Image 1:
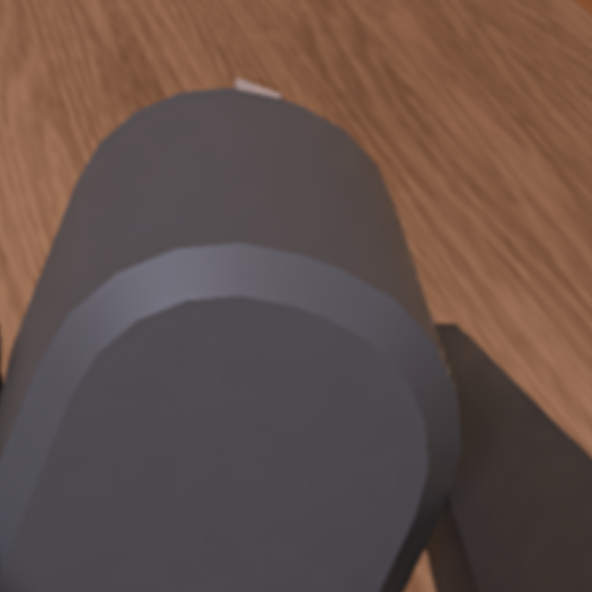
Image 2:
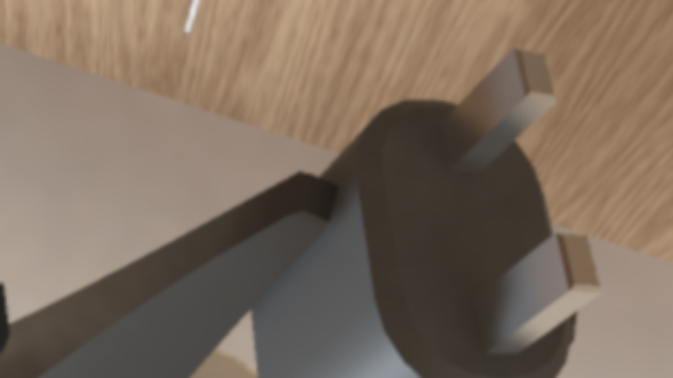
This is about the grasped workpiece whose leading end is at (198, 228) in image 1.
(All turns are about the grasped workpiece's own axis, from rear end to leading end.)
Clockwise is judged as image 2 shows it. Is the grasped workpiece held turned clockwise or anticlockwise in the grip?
Anticlockwise
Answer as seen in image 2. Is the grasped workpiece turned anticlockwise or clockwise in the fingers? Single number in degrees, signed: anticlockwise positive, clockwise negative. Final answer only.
21
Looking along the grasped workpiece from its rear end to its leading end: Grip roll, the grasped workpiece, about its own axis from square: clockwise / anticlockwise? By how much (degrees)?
Clockwise, 21°
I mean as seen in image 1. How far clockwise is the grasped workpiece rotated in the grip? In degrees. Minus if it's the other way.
21
